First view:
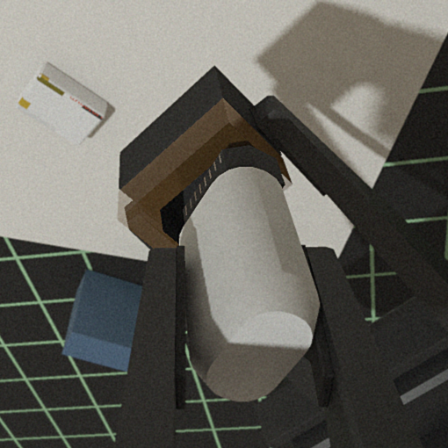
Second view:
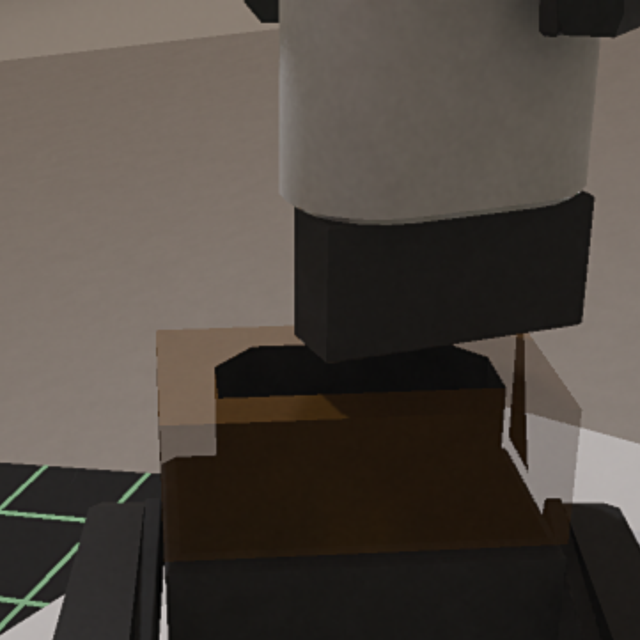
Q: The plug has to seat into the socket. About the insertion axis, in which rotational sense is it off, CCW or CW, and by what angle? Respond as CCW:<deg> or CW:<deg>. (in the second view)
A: CCW:17
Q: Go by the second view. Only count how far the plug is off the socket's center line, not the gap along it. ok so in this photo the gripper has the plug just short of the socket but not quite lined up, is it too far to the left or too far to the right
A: too far to the right
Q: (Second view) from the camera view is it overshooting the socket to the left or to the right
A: to the right
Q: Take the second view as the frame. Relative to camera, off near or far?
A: Far
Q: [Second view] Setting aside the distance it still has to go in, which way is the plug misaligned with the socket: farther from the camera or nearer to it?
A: Farther
